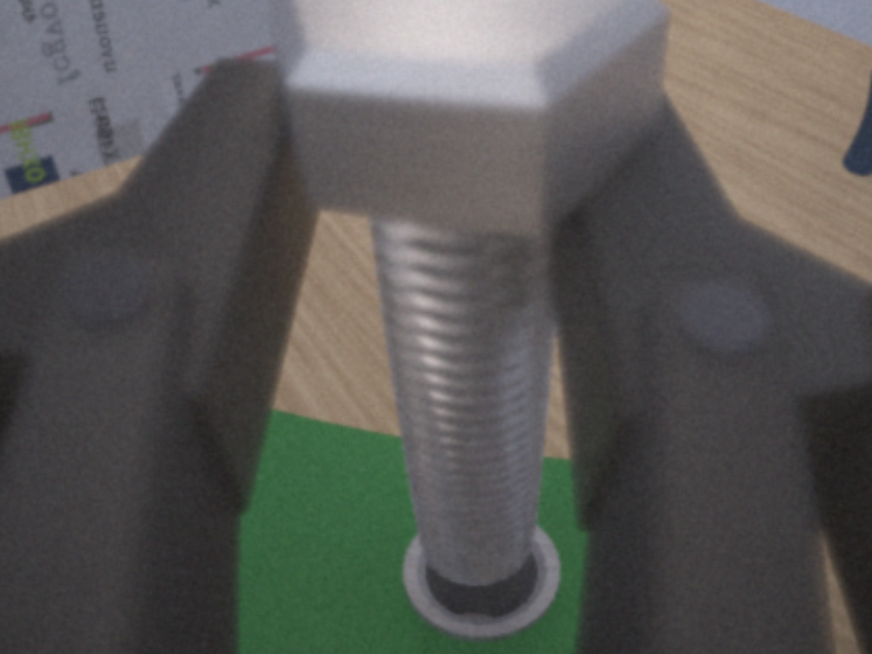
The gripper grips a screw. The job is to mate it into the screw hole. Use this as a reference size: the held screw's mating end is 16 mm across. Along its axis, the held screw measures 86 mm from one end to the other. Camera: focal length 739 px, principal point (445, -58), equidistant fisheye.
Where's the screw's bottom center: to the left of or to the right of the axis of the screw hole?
Left
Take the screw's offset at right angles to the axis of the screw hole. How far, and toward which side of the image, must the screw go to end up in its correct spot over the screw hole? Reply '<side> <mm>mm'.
right 1.1mm
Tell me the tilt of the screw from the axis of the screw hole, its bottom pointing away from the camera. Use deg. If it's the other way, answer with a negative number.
-1
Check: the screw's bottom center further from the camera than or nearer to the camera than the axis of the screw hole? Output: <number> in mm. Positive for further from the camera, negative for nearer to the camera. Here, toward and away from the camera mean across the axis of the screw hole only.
+1.5
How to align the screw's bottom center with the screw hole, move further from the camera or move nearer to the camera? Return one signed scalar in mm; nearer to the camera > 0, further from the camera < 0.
+1.5
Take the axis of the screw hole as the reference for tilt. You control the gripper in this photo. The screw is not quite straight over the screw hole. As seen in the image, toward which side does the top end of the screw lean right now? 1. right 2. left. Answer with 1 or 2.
2
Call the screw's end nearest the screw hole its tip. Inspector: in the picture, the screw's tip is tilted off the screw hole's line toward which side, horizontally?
Right
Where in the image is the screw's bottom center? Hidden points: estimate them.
(477, 540)
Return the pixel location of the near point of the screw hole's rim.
(476, 617)
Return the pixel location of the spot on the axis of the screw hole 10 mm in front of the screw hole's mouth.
(484, 546)
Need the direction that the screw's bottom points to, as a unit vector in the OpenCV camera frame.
[0.04, 0.94, 0.35]
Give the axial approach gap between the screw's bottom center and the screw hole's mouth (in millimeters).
8.8 mm
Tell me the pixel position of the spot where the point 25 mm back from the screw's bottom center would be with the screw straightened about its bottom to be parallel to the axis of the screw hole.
(484, 464)
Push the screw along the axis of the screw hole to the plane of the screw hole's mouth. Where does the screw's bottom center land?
(475, 560)
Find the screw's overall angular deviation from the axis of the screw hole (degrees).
3°
